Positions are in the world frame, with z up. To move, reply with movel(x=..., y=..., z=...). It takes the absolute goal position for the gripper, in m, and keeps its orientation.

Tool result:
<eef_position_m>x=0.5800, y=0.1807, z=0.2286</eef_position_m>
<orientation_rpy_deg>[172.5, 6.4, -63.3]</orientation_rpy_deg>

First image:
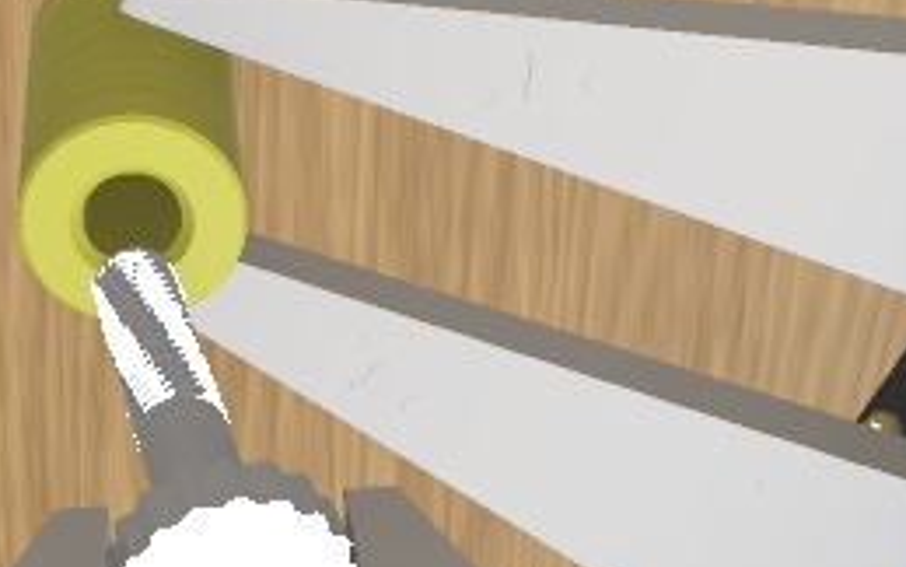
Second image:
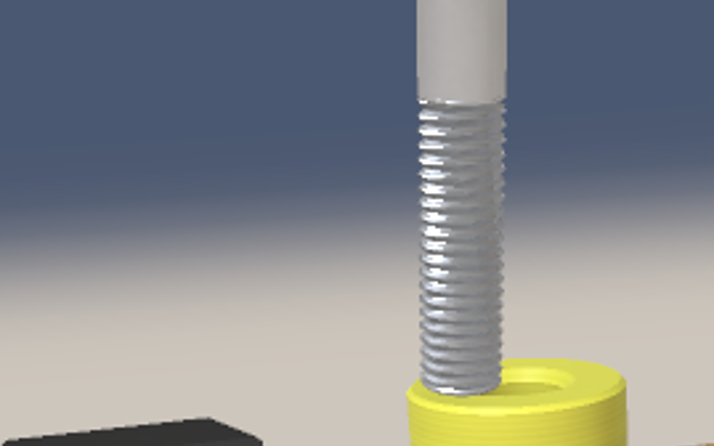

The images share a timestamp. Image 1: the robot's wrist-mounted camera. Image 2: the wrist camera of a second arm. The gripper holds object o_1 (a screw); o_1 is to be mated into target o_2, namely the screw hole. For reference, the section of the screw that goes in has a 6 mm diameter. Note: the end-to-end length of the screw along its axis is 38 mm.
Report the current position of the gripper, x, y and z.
x=0.5800, y=0.1807, z=0.2286
